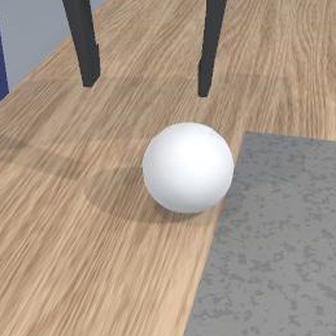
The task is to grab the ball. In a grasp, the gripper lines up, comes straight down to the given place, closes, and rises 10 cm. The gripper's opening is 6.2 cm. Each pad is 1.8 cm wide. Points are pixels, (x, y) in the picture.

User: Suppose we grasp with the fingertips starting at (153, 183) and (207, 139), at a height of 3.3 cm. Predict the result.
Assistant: It's held firmly, and lifts cleanly.
